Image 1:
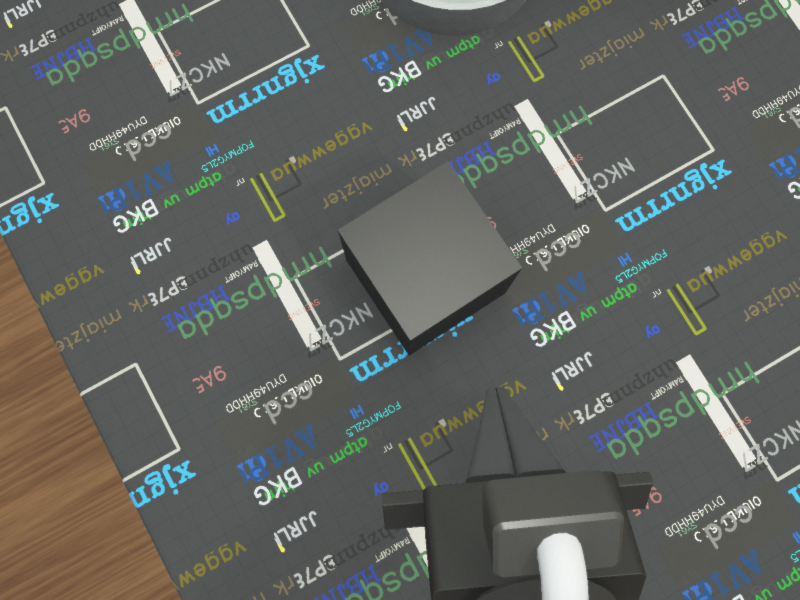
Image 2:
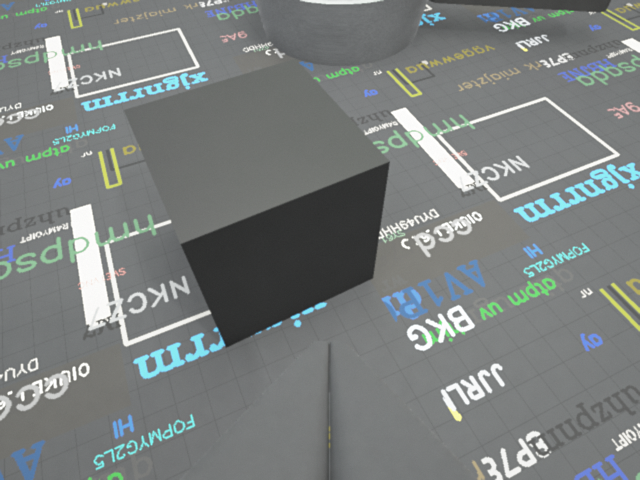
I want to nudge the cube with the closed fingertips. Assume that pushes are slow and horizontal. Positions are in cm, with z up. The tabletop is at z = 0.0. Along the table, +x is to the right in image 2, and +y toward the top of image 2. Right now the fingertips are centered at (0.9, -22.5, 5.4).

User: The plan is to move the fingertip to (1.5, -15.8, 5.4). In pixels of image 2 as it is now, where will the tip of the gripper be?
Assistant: (344, 159)

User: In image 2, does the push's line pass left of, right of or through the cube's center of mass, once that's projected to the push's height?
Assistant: Right of it

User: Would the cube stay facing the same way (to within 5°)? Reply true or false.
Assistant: false

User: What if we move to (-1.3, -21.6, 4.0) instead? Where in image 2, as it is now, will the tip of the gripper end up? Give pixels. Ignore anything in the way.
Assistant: (245, 350)

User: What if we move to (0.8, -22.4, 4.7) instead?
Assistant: (323, 369)

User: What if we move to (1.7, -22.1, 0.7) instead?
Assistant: (353, 404)

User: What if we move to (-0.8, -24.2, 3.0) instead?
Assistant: (263, 463)

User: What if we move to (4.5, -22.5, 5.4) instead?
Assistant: (483, 358)

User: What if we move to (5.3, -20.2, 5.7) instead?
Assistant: (498, 269)

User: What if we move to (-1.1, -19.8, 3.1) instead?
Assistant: (262, 307)

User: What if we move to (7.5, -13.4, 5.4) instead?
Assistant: (511, 111)
